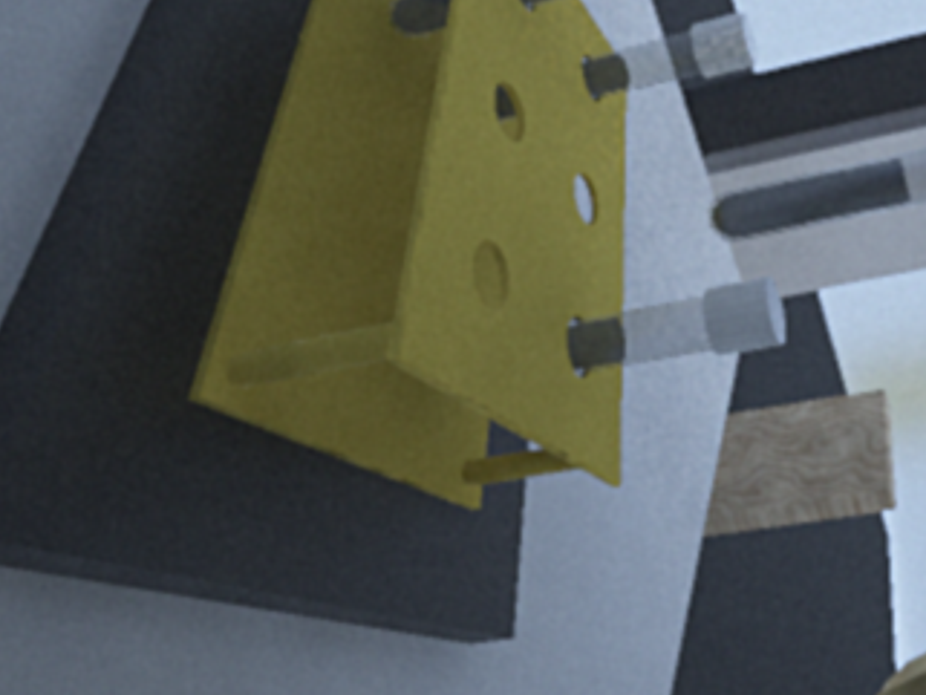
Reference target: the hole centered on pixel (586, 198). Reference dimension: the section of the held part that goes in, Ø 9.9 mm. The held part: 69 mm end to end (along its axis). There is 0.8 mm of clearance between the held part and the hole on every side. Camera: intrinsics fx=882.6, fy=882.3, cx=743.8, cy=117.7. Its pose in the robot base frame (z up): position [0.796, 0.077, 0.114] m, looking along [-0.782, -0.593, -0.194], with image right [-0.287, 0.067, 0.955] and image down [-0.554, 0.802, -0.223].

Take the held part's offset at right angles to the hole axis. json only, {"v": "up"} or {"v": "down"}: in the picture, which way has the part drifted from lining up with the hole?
{"v": "down"}

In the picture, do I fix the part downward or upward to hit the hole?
Fix it upward in the picture.

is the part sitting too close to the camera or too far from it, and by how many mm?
too close to the camera, 10 mm

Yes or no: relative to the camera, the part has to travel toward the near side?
No

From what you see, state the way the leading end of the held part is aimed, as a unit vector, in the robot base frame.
[0.00, 0.00, -1.00]

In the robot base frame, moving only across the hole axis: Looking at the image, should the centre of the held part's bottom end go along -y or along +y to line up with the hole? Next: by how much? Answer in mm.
14 mm -y

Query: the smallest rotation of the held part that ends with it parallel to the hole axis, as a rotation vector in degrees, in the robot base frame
[0, 0, 0]

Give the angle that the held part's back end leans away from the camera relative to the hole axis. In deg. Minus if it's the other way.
0

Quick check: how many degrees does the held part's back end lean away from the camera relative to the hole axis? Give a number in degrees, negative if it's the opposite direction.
0

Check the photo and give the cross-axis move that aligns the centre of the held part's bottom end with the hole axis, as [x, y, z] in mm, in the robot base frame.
[-3.3, -13.7, 0.0]

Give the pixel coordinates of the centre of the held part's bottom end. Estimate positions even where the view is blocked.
[709, 221]

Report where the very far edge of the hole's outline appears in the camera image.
[596, 197]

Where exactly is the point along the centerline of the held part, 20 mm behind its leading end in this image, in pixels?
[809, 200]

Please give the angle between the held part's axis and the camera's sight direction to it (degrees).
75

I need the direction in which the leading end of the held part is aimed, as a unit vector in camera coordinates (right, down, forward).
[-0.96, 0.22, 0.19]

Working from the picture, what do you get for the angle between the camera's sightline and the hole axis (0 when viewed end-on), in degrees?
68

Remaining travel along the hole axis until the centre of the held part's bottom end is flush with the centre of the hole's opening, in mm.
28 mm

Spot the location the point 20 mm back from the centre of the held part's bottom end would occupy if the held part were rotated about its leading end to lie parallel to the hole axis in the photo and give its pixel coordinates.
[809, 200]

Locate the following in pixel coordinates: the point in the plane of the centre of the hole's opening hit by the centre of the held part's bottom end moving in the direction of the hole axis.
[577, 249]
